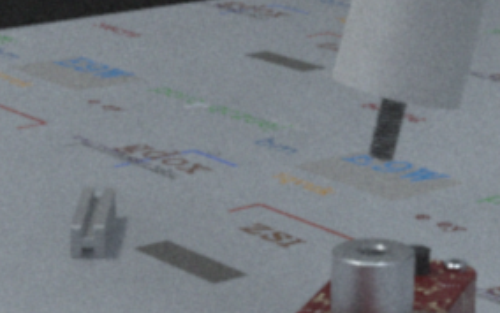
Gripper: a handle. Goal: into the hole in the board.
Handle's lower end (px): [380, 158]
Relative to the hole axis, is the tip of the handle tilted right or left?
Left
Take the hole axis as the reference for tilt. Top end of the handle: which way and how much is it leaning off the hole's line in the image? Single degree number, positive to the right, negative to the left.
12°
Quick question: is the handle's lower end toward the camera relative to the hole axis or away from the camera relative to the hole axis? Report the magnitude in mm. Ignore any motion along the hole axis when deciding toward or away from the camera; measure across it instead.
Away, 2.4 mm
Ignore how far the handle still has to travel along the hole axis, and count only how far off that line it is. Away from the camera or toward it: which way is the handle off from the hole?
away
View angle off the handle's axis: 80°
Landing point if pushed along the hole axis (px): [377, 247]
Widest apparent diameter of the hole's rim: 30 px
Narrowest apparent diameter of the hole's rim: 9 px
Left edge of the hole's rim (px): [358, 250]
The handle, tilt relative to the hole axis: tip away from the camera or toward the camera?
Toward
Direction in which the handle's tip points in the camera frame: [-0.23, 0.95, 0.21]
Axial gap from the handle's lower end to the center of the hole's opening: 20.0 mm
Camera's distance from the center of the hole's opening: 41.6 cm
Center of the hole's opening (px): [373, 250]
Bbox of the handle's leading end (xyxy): [366, 154, 393, 162]
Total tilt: 14°
